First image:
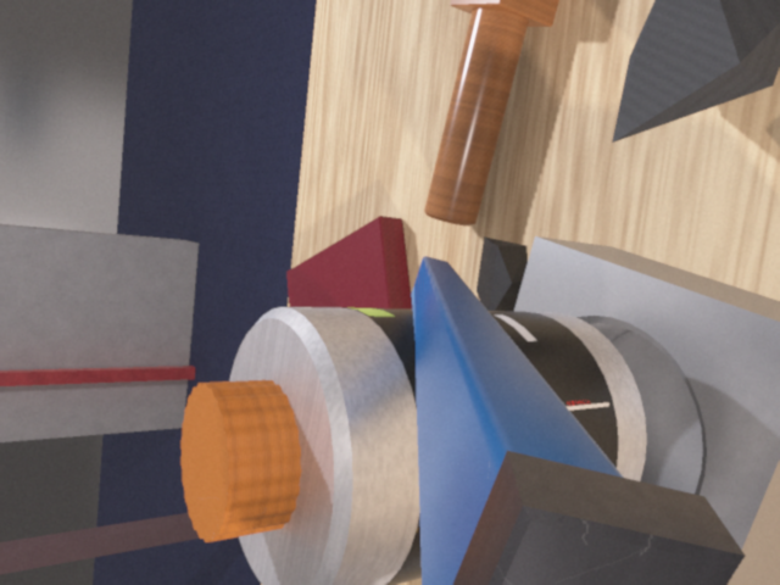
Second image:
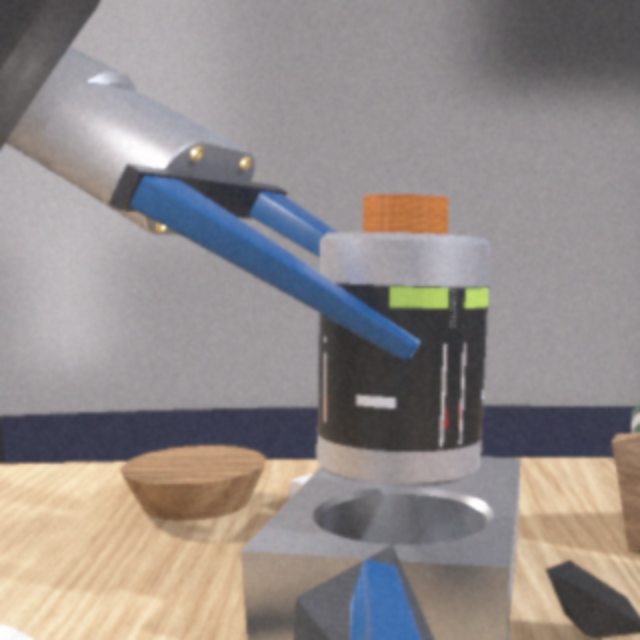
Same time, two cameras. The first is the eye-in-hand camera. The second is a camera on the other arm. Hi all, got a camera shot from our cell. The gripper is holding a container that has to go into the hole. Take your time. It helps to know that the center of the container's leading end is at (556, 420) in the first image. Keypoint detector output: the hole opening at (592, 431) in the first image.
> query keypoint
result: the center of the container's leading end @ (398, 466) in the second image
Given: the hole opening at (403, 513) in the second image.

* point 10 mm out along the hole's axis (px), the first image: (567, 435)
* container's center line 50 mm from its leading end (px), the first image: (381, 440)
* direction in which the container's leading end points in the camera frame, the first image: [0.83, 0.02, 0.55]
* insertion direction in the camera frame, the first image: [0.81, 0.03, 0.58]
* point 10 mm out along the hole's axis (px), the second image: (403, 484)
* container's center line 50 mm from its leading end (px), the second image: (403, 311)
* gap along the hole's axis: 17.3 mm
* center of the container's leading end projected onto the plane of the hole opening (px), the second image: (398, 517)
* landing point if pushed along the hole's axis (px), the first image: (600, 415)
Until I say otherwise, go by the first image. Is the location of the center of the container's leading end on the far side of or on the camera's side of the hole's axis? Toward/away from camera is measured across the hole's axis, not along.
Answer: camera's side
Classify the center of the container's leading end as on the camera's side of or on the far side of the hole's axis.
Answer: camera's side
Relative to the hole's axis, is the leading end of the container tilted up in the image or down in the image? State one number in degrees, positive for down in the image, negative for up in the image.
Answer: 0
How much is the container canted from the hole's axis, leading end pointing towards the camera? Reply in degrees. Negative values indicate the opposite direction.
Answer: +2
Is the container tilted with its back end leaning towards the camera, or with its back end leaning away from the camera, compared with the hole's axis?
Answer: away
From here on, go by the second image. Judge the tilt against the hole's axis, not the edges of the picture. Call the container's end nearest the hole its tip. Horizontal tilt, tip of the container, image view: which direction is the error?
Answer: Left
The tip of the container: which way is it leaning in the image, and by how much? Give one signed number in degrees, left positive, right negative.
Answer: 2°
